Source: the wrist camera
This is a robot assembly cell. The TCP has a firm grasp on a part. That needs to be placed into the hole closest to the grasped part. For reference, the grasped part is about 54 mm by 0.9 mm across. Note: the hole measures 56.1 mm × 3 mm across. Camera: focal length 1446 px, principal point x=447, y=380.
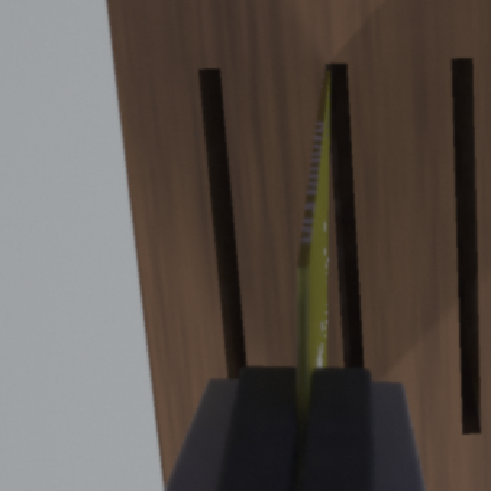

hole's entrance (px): x=347, y=261
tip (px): x=324, y=261
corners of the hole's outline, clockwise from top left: x=325, y=63, x=347, y=62, x=368, y=439, x=348, y=440
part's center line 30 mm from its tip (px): x=318, y=335
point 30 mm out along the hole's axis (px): x=345, y=335
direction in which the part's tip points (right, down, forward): [-0.05, -0.38, 0.92]
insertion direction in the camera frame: [-0.05, -0.38, 0.92]
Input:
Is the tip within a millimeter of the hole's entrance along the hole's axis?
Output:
yes
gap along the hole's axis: 0 mm
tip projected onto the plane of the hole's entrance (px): x=324, y=260
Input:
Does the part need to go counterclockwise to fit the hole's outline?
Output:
Yes
